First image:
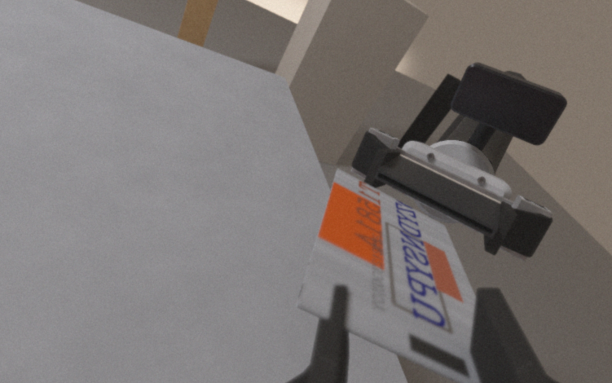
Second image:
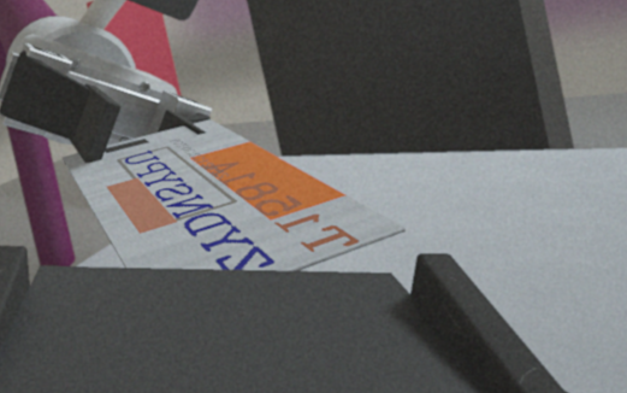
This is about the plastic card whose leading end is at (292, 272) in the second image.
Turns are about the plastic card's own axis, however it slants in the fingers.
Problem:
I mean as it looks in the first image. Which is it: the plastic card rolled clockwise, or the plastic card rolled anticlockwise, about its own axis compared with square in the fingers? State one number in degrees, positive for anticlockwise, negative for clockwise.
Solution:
-29
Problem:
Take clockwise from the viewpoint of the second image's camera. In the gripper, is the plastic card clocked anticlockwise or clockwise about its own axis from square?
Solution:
anticlockwise
